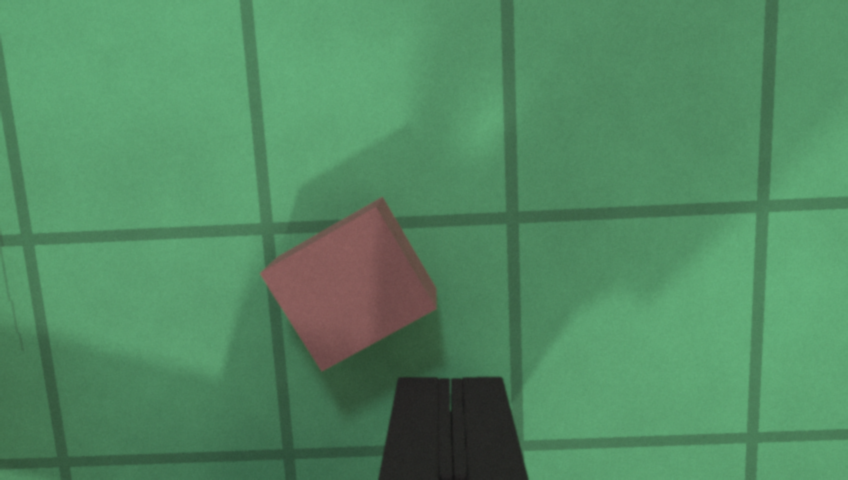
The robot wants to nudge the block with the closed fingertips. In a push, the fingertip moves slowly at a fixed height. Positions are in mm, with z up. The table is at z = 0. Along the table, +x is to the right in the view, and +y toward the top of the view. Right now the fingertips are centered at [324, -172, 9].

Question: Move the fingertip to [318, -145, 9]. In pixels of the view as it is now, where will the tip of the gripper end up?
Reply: [417, 285]

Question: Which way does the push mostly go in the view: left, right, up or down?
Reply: up

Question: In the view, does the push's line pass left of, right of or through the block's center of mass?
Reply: Right of it

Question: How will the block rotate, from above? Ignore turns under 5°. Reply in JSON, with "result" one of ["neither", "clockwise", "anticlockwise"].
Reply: {"result": "anticlockwise"}

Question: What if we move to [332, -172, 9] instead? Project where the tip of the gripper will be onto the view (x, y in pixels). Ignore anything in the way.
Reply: [487, 414]
